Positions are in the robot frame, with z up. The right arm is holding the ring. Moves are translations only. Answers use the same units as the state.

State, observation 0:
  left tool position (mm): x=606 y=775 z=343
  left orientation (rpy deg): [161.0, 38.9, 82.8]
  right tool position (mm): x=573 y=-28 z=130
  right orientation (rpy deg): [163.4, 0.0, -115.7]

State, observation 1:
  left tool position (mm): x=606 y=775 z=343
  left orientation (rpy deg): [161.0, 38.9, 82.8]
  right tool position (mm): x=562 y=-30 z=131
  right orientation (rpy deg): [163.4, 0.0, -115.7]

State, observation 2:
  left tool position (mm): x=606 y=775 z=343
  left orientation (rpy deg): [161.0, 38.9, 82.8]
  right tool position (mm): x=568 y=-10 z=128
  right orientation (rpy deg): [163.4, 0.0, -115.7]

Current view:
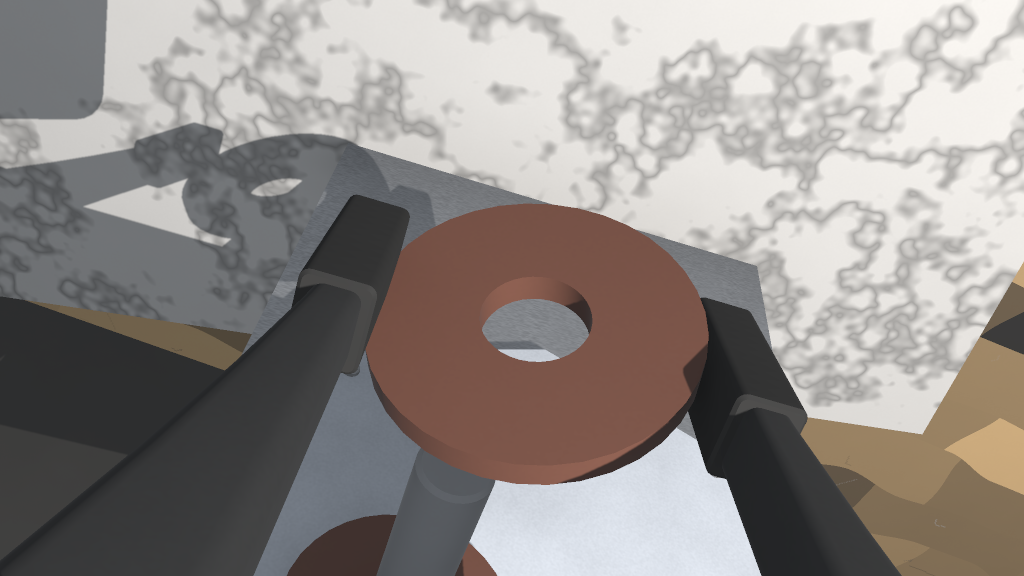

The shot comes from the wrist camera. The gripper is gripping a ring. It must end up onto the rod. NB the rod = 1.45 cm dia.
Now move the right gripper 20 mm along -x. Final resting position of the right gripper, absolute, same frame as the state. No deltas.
x=548 y=-10 z=128
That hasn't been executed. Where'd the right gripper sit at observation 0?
x=573 y=-28 z=130
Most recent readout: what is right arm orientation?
[163.4, 0.0, -115.7]
